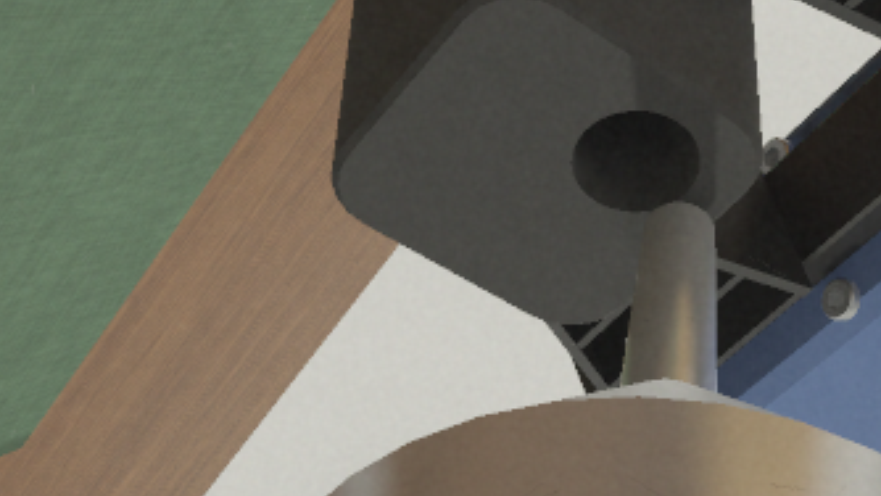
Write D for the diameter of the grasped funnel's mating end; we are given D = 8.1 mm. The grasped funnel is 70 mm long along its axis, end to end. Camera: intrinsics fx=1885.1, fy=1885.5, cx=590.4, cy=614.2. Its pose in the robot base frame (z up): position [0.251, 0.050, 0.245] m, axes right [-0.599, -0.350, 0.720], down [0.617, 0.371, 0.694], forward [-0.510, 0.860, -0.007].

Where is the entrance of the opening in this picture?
(636, 162)
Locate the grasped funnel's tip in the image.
(679, 233)
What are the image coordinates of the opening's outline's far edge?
(637, 211)
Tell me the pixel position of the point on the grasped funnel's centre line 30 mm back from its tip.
(664, 443)
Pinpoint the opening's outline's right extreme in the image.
(700, 160)
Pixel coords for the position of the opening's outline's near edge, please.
(634, 110)
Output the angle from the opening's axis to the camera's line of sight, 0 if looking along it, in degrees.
40°
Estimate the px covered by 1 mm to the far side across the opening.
9.0
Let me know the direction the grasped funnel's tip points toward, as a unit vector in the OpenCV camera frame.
[0.07, -0.69, 0.72]
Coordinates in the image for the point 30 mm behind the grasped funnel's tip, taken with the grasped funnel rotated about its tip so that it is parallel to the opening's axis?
(687, 489)
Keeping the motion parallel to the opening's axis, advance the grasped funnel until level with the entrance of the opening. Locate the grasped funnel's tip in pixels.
(678, 218)
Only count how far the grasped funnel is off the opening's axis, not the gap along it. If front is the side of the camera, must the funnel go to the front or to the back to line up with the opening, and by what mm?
To the front, 6.6 mm.
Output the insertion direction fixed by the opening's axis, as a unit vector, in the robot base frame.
[-0.80, 0.21, -0.56]
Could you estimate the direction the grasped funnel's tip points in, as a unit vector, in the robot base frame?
[-0.84, 0.34, -0.43]
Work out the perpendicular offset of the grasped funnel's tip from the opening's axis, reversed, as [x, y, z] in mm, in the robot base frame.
[2.7, -4.4, -5.5]
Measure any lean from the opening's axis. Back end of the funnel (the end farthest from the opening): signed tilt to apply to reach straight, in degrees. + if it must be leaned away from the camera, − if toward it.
10°
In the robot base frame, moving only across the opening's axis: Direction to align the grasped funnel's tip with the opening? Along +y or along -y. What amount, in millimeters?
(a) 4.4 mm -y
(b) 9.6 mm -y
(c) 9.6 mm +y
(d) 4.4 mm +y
a
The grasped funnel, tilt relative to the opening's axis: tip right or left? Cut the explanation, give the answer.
Right
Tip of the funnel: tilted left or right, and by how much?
Right by 3°
